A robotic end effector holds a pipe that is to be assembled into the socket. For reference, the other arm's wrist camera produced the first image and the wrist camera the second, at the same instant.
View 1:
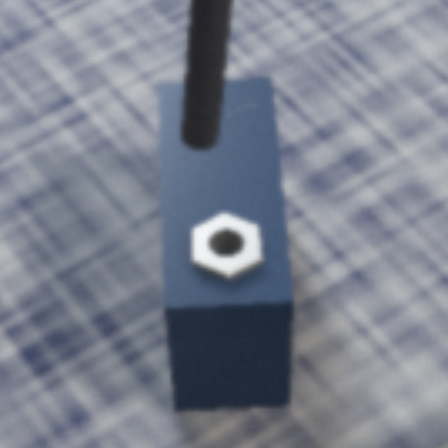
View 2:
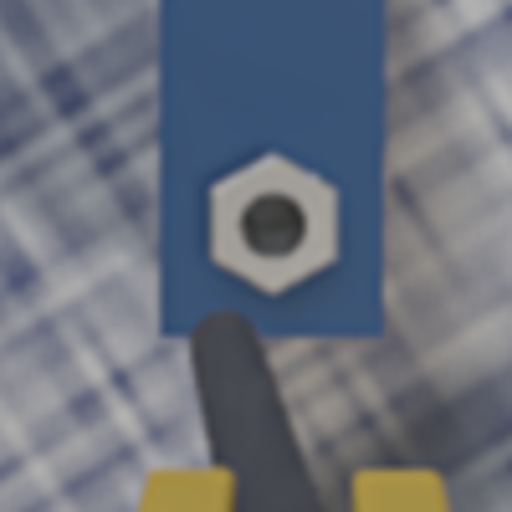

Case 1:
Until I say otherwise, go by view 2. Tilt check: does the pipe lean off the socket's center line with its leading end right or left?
Left
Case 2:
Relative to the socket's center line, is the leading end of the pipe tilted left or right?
Left
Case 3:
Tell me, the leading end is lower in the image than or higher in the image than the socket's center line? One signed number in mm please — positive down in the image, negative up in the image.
5
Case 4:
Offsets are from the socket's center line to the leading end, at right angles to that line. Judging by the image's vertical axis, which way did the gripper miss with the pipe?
Down
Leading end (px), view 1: [199, 136]
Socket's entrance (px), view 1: [226, 242]
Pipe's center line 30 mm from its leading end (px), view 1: [211, 2]
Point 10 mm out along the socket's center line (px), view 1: [224, 209]
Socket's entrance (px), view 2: [273, 225]
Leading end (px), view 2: [224, 346]
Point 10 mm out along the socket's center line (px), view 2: [271, 241]
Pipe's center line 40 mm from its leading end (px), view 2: [258, 465]
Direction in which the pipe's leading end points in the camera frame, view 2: [-0.12, -0.10, 0.99]
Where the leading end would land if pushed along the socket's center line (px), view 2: [237, 274]
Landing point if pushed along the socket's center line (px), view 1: [207, 266]
